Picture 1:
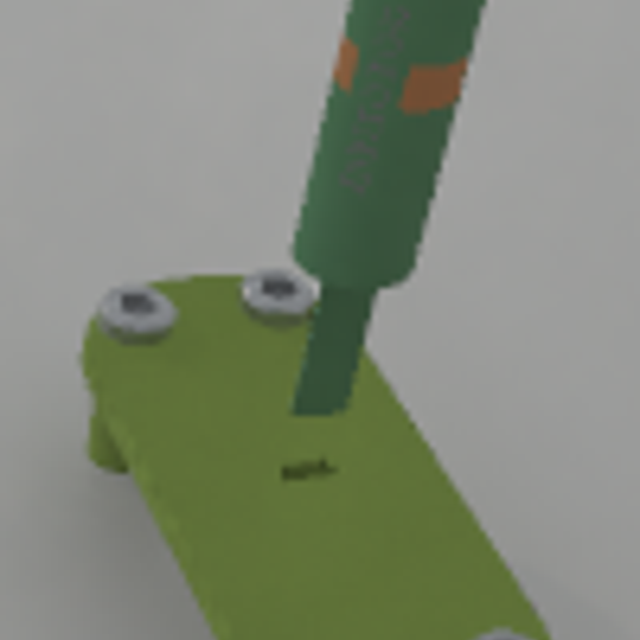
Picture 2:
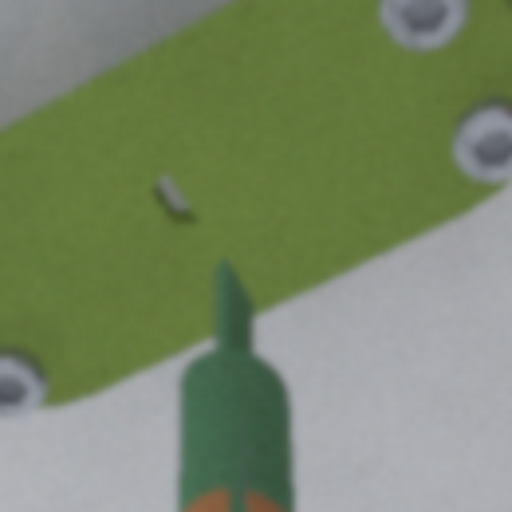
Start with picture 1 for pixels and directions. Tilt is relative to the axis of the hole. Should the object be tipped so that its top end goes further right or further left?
left

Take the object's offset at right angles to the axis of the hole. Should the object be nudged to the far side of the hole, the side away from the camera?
Yes
